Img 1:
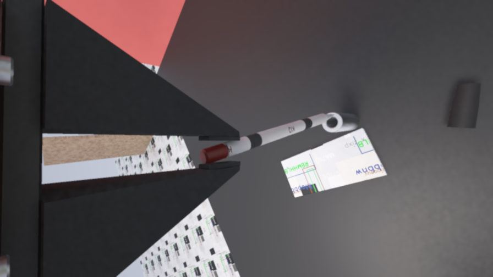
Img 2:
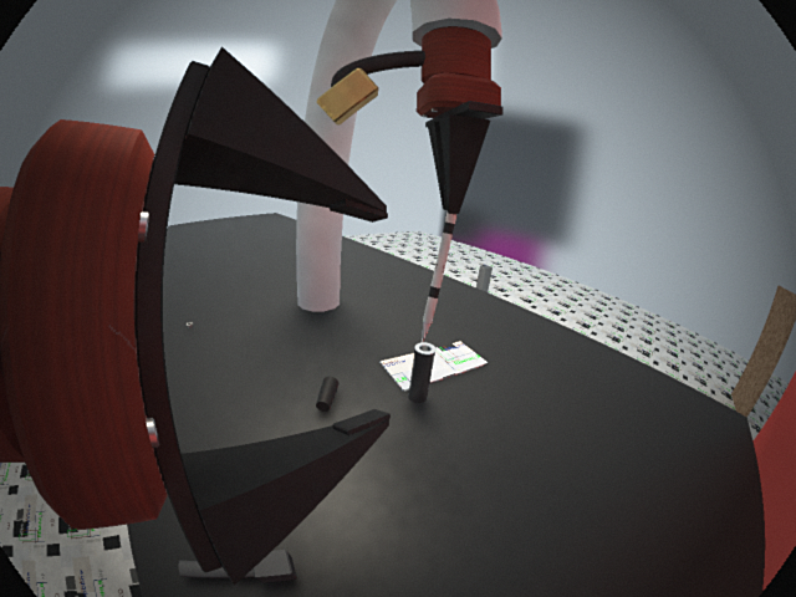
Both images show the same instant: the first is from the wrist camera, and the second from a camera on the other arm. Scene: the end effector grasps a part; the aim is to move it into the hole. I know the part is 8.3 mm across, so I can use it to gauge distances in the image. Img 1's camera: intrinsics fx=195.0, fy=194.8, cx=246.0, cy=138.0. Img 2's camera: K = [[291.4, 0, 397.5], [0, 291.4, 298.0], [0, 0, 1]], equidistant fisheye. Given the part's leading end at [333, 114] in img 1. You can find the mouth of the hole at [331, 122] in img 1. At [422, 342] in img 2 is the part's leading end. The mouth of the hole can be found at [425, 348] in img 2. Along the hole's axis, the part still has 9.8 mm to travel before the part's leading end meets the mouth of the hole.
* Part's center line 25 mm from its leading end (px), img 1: [319, 119]
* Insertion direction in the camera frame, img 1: [0.69, -0.07, 0.73]
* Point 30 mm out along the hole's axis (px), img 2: [429, 319]
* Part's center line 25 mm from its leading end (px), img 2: [428, 316]
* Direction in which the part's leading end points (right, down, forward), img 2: [-0.20, 0.96, 0.21]
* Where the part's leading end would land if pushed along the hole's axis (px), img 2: [420, 352]
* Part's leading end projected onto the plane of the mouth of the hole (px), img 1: [337, 114]
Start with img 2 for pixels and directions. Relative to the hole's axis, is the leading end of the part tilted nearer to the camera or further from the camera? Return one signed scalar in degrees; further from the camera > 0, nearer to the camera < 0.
-11.5
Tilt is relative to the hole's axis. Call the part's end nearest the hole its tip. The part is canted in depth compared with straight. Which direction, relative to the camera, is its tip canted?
Toward the camera
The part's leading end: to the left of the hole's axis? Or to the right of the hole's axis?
Left
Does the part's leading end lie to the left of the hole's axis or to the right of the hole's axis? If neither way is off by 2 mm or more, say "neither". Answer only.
Left
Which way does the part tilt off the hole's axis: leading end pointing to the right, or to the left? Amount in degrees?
5.2° left
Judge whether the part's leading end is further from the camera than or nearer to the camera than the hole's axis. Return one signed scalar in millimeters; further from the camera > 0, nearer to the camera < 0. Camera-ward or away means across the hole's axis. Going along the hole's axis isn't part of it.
-8.1
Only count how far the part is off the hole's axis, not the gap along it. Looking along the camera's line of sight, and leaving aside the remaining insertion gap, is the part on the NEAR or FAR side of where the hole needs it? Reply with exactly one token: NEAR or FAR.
NEAR
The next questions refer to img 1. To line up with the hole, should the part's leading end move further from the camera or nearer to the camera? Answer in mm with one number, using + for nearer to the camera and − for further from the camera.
-5.0
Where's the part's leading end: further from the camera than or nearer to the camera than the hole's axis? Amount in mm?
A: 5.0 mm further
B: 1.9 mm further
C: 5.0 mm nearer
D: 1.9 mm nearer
C
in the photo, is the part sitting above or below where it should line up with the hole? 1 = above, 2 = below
1
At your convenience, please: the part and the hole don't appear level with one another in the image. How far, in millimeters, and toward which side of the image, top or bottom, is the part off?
Toward the top, 7.4 mm
